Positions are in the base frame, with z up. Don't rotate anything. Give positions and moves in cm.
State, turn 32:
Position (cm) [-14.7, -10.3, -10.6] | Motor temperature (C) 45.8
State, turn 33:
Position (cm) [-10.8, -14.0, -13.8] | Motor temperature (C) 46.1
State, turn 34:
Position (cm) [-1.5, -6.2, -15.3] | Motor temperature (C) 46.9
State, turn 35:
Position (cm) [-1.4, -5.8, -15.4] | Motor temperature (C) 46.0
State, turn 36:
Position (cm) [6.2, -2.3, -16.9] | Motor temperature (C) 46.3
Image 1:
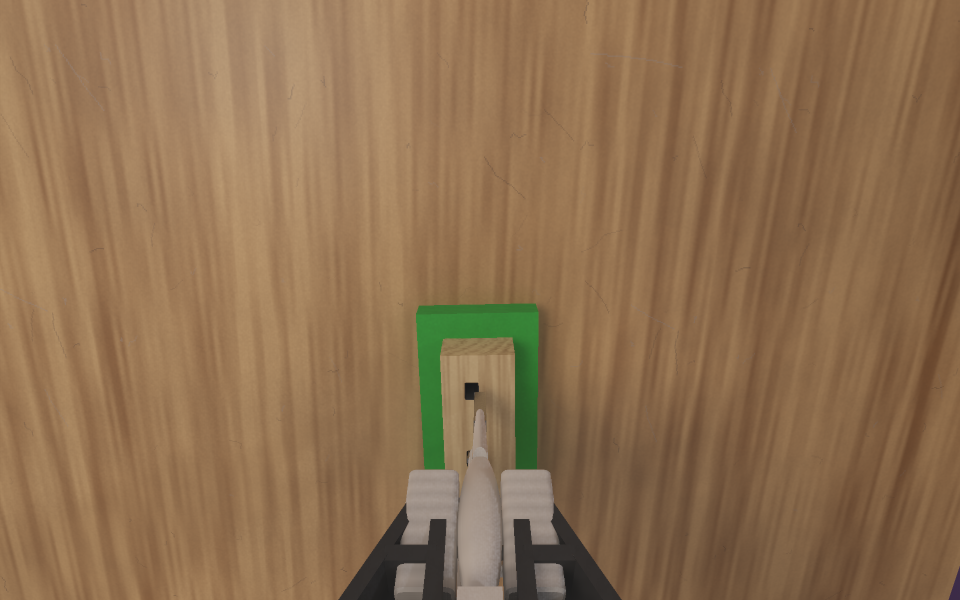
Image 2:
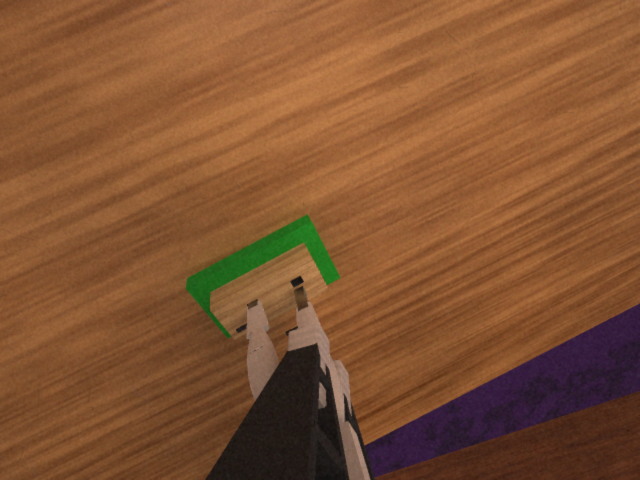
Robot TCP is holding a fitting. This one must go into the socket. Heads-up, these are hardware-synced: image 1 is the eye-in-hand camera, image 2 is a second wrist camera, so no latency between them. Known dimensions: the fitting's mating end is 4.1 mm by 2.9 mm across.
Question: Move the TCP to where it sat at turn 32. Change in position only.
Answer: [-20.9, -8.0, 6.3]
